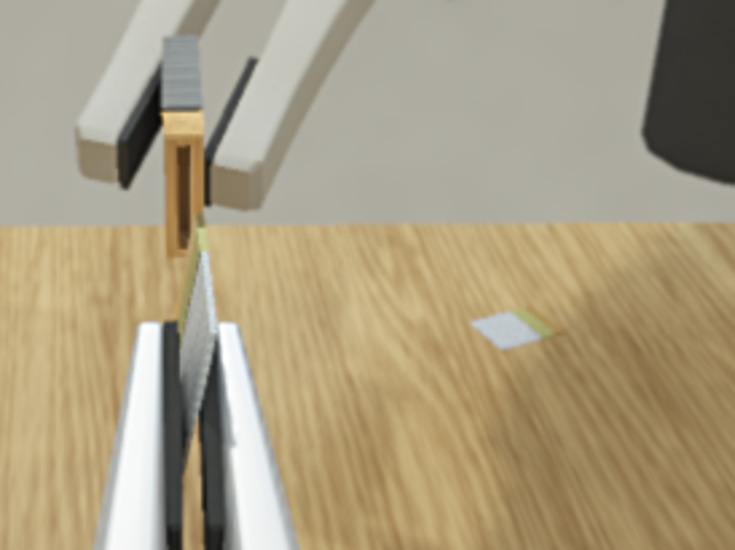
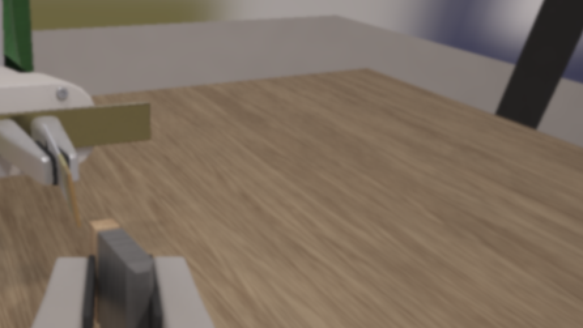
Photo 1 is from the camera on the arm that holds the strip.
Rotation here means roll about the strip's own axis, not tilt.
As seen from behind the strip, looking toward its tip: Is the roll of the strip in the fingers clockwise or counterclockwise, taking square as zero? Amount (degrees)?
clockwise, 10°
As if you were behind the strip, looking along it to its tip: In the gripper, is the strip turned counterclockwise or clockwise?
clockwise
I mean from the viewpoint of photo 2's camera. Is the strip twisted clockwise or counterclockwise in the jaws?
counterclockwise
